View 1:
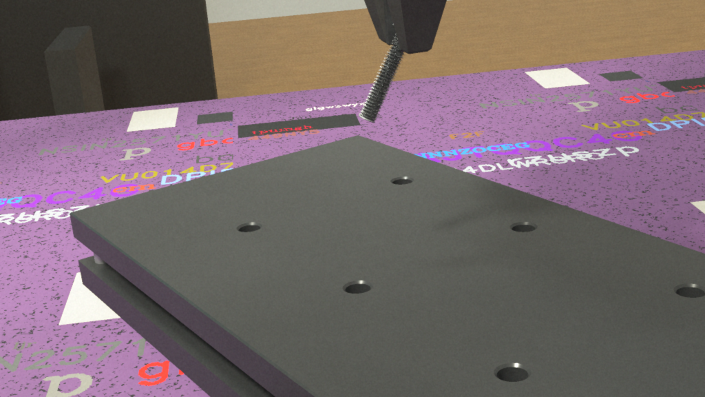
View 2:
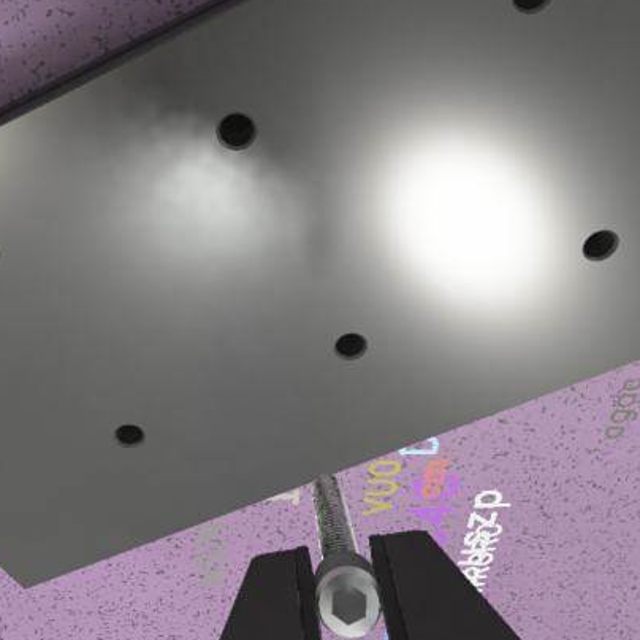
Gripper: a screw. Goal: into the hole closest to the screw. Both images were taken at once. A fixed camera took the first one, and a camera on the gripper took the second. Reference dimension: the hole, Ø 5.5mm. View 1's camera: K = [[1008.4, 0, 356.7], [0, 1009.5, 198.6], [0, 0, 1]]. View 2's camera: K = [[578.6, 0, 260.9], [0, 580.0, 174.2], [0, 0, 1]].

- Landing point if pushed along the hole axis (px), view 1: x=377, y=265
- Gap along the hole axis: 34 mm
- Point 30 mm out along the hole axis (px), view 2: x=390, y=490
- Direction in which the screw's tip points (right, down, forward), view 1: [-0.41, 0.90, 0.17]

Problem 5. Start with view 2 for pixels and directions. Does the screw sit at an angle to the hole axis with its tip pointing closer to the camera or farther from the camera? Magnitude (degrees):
29° farther

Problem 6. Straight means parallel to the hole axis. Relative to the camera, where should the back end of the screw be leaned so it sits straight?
Away from the camera
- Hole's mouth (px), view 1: x=357, y=286
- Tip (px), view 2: x=326, y=488

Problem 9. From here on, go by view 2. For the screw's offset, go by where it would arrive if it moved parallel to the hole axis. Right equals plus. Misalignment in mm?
-8 mm

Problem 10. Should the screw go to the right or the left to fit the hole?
It should go to the right.
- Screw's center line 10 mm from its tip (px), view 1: x=385, y=76
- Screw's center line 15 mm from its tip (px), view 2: x=339, y=553
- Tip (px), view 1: x=366, y=119

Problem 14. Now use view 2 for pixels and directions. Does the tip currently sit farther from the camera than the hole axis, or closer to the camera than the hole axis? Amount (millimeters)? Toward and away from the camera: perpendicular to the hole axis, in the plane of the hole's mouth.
8 mm closer

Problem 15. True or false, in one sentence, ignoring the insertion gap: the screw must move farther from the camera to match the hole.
True, it must move farther from the camera.
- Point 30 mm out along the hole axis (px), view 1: x=346, y=153
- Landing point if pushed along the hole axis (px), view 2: x=298, y=322
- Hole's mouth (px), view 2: x=350, y=346

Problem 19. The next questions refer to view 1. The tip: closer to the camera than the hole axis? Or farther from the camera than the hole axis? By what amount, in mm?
11 mm farther

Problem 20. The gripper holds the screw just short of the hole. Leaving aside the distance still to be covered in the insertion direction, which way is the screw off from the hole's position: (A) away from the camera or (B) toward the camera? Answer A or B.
A
